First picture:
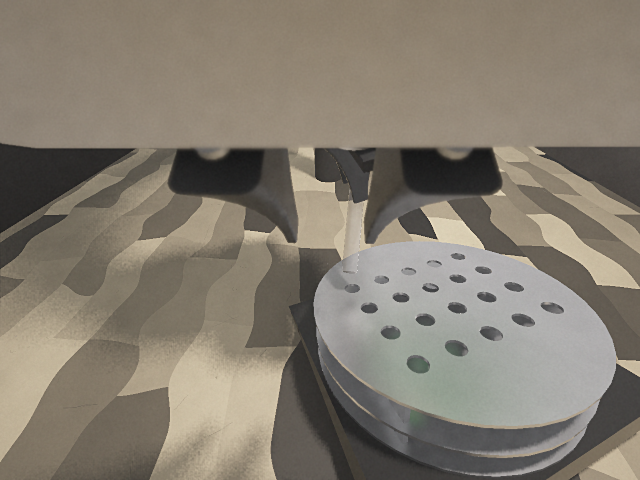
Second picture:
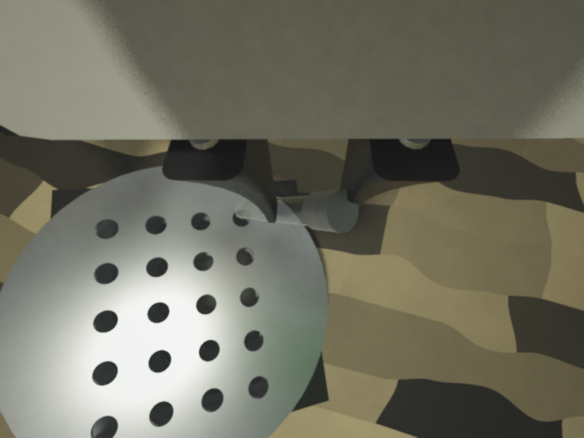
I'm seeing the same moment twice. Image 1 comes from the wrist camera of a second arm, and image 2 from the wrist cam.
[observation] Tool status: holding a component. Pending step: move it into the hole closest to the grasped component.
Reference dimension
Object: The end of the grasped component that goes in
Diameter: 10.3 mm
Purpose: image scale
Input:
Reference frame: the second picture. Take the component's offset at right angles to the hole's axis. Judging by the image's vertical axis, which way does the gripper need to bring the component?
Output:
Down
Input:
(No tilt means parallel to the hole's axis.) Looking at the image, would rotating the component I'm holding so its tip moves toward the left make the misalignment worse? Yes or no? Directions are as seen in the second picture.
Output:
Yes
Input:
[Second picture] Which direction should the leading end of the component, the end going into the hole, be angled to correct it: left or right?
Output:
right
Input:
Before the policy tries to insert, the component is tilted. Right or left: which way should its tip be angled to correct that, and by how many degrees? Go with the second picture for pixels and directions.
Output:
Right, 19.1 degrees
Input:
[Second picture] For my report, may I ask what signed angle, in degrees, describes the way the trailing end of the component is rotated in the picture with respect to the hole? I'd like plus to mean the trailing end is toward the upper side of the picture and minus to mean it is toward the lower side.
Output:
-13.7°
